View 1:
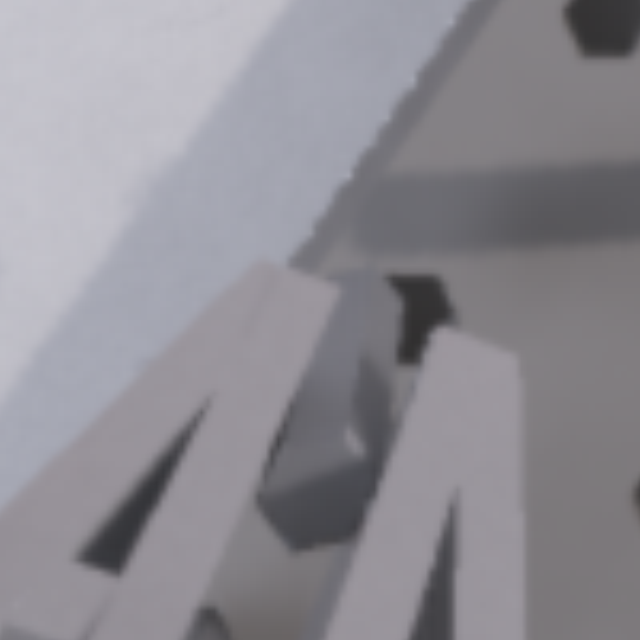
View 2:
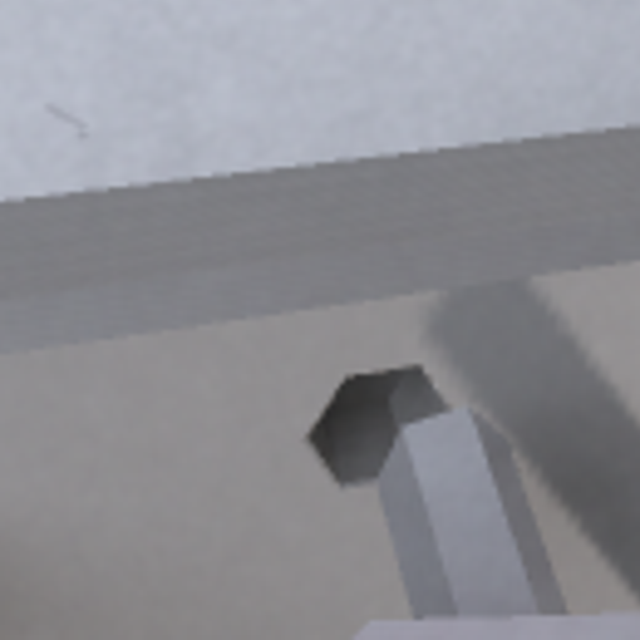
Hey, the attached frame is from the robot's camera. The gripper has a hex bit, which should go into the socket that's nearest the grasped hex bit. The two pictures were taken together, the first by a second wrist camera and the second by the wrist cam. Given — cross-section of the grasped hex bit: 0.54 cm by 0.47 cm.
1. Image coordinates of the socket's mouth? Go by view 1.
[406, 320]

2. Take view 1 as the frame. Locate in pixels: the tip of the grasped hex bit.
[355, 310]

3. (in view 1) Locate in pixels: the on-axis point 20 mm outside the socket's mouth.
[381, 410]

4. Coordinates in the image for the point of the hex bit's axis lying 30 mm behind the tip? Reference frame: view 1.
[319, 491]

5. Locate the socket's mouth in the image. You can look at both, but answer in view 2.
[380, 426]

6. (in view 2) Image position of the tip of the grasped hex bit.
[440, 456]

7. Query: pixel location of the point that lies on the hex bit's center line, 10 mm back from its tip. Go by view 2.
[487, 603]

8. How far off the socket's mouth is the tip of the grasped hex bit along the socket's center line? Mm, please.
8.8 mm

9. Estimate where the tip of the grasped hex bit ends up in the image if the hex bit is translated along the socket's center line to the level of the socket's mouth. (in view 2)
[403, 353]

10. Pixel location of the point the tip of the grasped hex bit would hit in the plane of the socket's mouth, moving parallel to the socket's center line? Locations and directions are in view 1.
[368, 277]

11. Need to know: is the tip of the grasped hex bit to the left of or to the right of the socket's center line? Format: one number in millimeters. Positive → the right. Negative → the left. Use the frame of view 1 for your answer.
-2.5

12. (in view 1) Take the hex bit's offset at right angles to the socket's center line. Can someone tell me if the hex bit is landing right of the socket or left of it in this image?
It's landing left of it.

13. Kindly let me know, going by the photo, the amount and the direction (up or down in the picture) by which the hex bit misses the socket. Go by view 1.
Up, 2.6 mm

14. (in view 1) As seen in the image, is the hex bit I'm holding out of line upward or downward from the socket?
upward

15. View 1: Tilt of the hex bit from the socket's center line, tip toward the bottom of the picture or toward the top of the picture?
up

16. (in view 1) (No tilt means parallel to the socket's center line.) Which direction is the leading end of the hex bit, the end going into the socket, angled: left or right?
left

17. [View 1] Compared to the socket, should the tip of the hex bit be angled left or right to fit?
Right.

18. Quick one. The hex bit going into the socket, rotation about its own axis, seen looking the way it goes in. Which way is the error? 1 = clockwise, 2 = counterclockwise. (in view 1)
2

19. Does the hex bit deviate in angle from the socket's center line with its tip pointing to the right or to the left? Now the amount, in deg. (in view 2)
right, 1°
